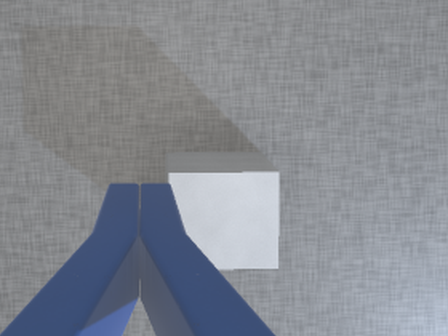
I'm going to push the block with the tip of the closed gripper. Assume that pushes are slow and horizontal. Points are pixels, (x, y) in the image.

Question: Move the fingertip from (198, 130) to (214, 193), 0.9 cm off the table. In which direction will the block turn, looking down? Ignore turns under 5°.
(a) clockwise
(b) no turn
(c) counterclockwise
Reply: b
